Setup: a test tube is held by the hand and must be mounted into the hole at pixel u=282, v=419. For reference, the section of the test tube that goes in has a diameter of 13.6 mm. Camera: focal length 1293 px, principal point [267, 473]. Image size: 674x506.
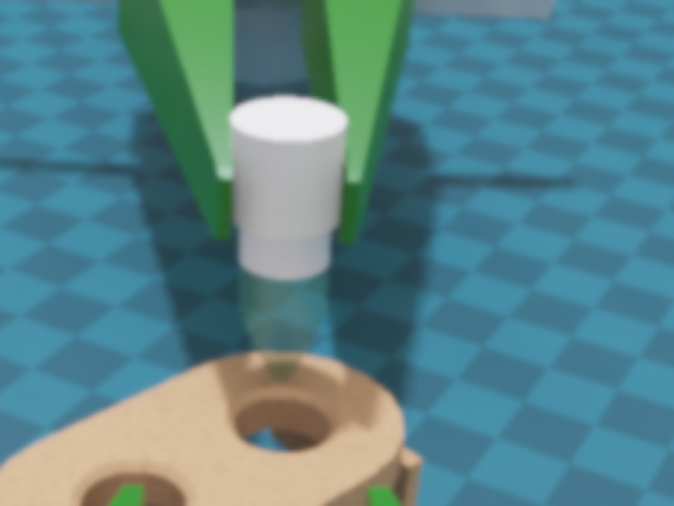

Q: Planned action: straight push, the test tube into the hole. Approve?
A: No. Move the test tube 0.7 mm to the right and 11.8 mm nearer to the camera. Then guide it straight in.
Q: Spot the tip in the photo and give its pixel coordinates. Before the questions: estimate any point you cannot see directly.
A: [281, 375]
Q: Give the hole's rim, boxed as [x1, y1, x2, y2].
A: [233, 391, 331, 448]
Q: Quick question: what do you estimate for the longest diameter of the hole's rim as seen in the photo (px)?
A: 98
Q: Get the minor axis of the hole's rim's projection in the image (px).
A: 56
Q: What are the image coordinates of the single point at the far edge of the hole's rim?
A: [284, 391]
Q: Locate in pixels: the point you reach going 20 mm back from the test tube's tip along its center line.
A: [284, 264]
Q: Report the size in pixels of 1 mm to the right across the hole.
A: 6.5
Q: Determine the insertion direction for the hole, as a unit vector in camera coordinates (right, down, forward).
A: [-0.05, 0.79, 0.61]
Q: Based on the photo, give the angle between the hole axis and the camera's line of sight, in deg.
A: 55
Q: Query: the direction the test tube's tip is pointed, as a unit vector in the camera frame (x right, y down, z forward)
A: [-0.02, 0.81, 0.58]
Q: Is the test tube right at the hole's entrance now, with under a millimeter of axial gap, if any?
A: Yes
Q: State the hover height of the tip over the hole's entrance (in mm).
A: 0.2
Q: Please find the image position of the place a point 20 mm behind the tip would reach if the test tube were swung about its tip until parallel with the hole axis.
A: [287, 266]
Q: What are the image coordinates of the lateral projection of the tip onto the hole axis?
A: [282, 418]
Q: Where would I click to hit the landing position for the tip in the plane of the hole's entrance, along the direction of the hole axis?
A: [280, 377]
